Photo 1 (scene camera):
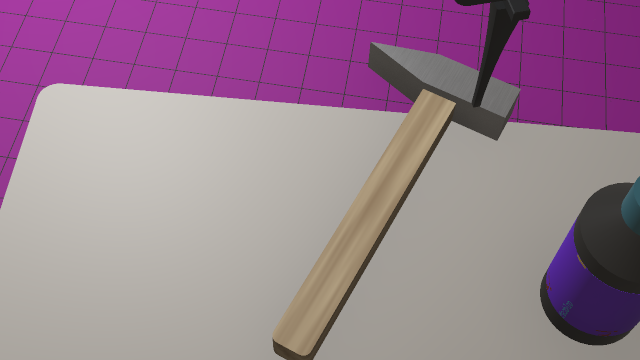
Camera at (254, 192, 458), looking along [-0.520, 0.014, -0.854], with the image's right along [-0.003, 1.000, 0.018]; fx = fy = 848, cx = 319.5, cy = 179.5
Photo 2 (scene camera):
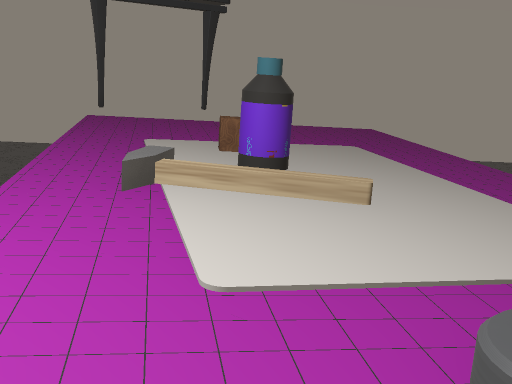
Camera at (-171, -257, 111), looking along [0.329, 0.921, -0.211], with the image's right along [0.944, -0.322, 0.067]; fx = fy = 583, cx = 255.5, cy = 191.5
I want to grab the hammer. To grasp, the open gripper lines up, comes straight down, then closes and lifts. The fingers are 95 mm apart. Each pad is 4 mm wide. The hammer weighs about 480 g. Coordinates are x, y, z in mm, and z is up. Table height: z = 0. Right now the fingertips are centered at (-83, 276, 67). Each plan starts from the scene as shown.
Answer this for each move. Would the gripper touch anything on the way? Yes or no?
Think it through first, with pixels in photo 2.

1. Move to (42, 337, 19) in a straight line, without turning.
Path of the gripper's tip: (154, 108) to (258, 152)
Height above the table: 67 mm to 19 mm
After 93 mm, a finger hits the bottle at (269, 92).
Answer: Yes

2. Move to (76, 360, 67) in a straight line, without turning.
Path of the gripper's tip: (154, 108) to (283, 107)
Height above the table: 67 mm to 67 mm
After 88 mm, a finger hits the bottle at (267, 92).
Answer: Yes
